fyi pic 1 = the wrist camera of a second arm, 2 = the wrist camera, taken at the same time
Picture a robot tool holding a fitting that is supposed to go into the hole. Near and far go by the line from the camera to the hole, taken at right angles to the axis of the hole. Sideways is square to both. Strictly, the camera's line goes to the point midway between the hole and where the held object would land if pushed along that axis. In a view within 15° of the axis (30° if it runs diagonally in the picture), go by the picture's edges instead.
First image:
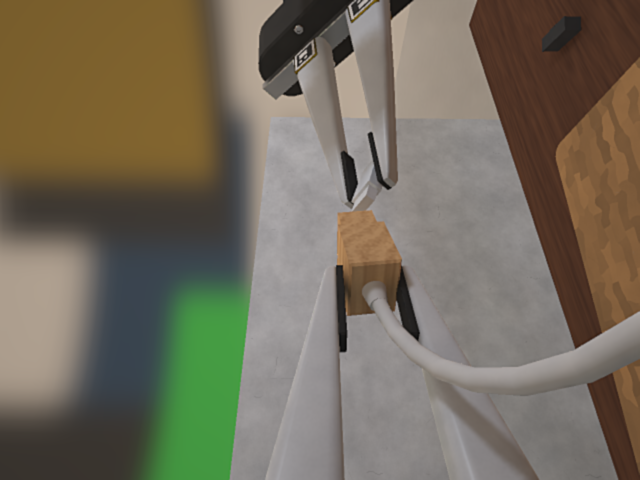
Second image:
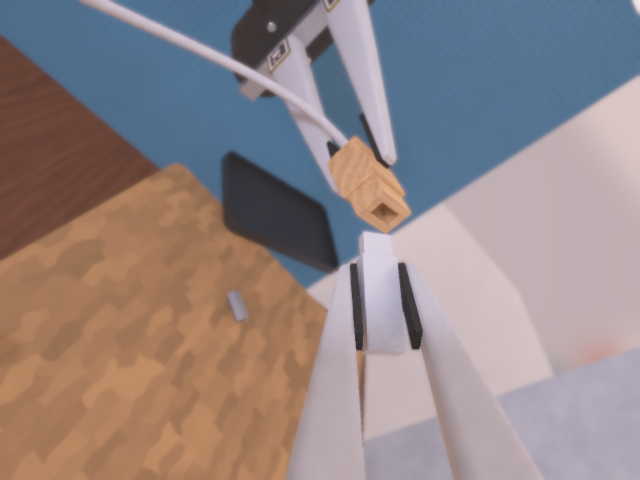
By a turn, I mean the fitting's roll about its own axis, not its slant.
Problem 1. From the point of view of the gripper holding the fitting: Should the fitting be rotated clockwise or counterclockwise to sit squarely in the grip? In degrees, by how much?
18 degrees counterclockwise
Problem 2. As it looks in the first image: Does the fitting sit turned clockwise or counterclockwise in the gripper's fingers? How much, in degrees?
18 degrees counterclockwise
